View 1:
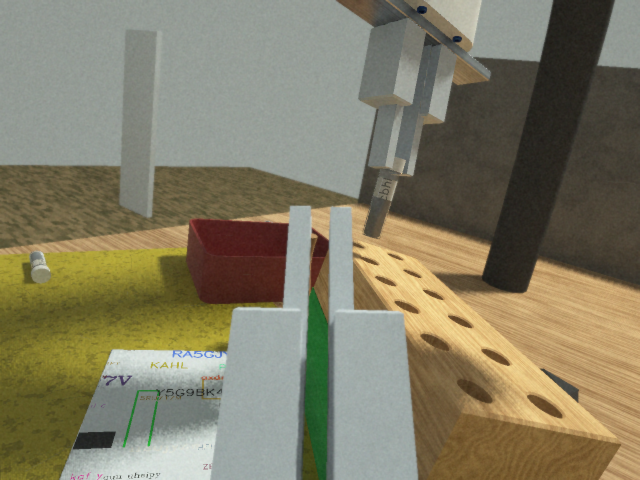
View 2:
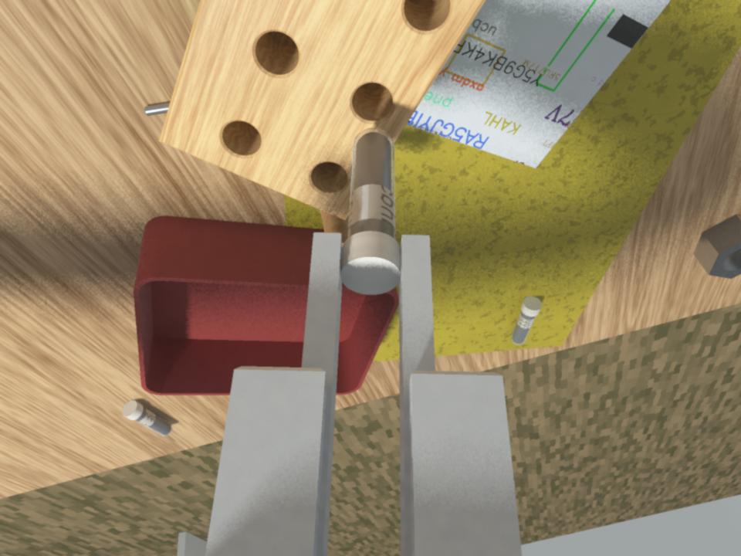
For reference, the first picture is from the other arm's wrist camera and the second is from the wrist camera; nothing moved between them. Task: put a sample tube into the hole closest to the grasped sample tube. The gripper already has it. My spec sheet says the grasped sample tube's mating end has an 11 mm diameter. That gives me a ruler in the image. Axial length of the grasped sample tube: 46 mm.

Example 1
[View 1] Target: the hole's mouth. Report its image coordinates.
x=369, y=260
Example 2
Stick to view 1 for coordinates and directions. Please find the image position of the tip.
x=370, y=236
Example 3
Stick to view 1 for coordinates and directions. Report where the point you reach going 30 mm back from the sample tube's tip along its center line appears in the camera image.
x=386, y=185
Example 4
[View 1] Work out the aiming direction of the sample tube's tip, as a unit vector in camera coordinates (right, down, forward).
[-0.27, 0.95, 0.14]
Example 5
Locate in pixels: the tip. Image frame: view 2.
x=373, y=143
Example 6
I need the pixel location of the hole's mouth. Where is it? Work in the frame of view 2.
x=372, y=103
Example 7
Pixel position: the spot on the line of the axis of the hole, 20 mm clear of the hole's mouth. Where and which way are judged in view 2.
x=371, y=140
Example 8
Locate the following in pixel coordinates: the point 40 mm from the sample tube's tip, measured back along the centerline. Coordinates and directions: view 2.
x=371, y=255
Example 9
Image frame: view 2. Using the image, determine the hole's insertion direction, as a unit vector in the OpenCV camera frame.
[0.01, -0.70, 0.72]
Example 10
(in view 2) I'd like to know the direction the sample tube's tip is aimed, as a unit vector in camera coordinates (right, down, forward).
[0.02, -0.78, 0.62]
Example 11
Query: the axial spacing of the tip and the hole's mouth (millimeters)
13 mm
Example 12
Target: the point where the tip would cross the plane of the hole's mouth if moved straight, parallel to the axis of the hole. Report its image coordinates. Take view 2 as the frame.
x=374, y=120
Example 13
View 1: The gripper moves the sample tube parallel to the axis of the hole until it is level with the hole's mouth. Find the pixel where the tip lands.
x=362, y=256
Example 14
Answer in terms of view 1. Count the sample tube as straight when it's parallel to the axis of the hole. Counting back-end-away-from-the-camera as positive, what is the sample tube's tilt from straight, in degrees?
5.0 degrees
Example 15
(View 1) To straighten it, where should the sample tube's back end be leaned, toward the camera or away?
It should be leaned toward the camera.
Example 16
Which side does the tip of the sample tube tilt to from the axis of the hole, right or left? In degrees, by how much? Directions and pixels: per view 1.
right, 5.7 degrees
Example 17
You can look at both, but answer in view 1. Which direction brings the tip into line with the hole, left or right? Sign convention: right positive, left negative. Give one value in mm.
4
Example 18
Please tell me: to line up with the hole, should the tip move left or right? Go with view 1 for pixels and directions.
right
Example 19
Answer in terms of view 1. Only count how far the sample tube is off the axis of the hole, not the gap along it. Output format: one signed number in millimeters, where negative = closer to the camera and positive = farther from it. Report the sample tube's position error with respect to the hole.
3
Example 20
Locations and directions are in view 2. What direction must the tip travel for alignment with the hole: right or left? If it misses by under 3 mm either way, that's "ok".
ok
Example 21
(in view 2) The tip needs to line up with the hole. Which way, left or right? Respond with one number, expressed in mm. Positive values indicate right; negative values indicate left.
-1
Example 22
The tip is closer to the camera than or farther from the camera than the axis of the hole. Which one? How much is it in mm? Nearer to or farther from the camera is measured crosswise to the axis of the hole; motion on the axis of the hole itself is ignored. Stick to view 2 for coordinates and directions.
farther, 5 mm
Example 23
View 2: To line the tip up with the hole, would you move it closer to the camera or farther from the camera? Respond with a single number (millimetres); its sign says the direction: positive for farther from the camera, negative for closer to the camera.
-5
